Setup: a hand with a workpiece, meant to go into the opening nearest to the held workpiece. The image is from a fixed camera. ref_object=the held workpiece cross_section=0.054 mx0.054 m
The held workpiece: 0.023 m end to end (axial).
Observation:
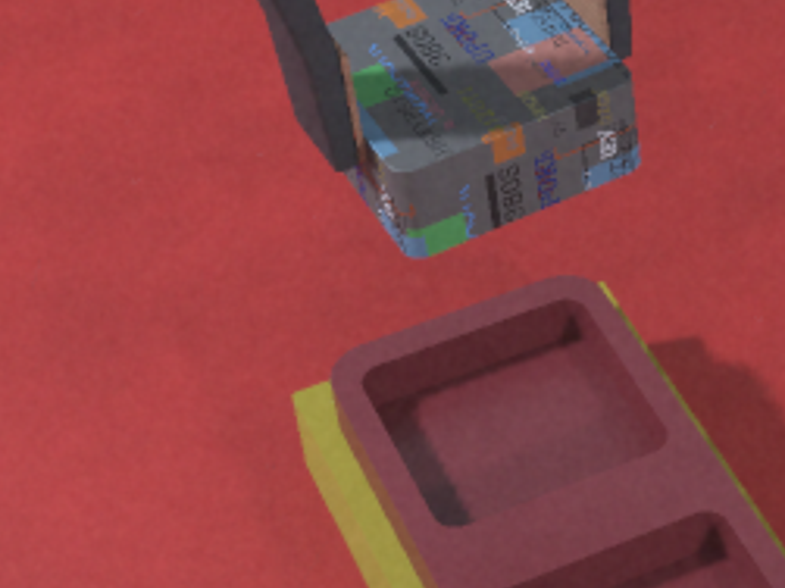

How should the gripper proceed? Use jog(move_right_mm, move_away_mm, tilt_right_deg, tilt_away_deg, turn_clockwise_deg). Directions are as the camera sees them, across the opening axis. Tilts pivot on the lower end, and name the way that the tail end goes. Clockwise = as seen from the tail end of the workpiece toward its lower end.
jog(0.6, -0.6, 1, 0, 4)
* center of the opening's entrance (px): (512, 407)
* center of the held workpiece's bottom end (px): (474, 144)
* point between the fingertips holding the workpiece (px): (465, 85)
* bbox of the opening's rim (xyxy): [354, 293, 676, 534]
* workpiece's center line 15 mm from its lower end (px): (465, 89)
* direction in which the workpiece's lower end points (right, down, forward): [0.05, 0.78, 0.63]
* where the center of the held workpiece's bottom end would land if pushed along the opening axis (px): (509, 406)
